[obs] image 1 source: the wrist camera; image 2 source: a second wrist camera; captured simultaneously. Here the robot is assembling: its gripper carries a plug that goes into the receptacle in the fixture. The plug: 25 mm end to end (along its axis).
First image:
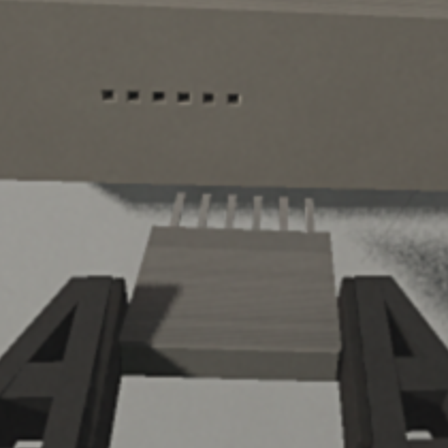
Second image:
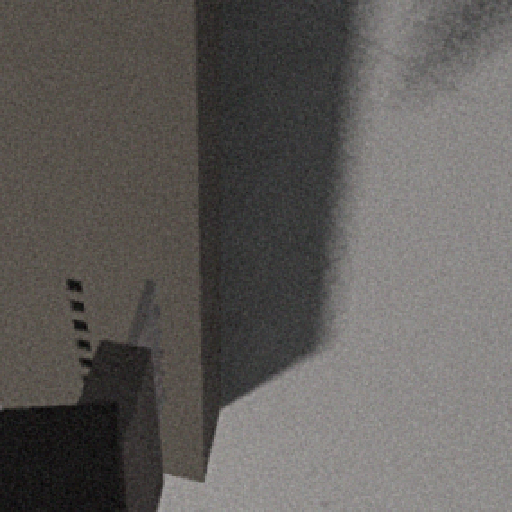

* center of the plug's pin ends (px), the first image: [245, 198]
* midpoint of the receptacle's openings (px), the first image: [171, 98]
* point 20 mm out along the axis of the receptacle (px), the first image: [145, 188]
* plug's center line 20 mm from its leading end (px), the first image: [233, 323]
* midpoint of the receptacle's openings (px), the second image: [82, 335]
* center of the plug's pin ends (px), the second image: [157, 340]
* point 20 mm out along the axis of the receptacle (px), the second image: [14, 500]
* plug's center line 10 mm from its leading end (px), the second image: [130, 433]
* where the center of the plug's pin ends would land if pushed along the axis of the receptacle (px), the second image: [173, 290]
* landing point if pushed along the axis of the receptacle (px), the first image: [246, 169]
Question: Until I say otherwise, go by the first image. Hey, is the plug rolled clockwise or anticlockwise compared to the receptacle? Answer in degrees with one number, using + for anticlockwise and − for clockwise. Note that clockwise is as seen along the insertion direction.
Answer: 0
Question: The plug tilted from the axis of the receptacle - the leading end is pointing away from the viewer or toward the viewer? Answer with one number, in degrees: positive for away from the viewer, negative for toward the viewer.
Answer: -1
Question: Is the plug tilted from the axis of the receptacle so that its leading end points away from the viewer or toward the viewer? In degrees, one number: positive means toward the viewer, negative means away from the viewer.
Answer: 1
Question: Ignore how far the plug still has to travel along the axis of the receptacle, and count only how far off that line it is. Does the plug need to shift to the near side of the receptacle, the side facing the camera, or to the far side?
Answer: near
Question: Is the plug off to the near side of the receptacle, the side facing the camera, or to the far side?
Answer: far
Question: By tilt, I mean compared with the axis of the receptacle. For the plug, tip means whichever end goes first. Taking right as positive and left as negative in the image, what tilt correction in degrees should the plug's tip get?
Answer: -2°
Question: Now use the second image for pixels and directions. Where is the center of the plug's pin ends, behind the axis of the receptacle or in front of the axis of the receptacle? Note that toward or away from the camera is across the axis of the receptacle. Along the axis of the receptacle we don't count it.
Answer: in front
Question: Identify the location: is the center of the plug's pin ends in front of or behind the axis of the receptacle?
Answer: in front
